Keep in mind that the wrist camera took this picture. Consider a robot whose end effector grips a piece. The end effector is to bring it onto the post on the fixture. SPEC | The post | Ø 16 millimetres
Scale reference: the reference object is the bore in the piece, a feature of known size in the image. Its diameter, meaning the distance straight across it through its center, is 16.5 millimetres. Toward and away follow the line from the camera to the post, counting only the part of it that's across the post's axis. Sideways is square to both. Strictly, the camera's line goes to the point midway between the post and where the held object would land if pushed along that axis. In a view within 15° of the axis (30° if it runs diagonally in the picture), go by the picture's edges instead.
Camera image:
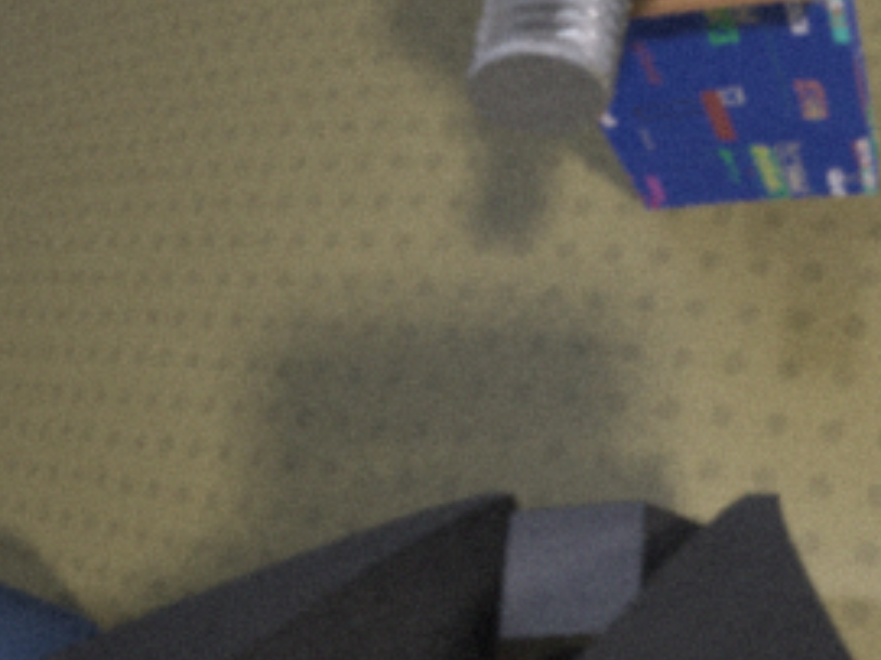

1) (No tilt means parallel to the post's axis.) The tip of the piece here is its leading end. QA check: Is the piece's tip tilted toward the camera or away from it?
The tip is tilted 7° away from the camera.

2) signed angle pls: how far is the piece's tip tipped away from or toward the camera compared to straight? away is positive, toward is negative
+7°

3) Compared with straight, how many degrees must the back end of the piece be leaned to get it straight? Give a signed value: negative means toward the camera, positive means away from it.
+7°

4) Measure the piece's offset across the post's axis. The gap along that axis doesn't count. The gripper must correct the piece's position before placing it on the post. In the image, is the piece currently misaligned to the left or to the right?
To the right

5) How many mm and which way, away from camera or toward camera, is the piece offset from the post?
25.8 mm away from the camera.
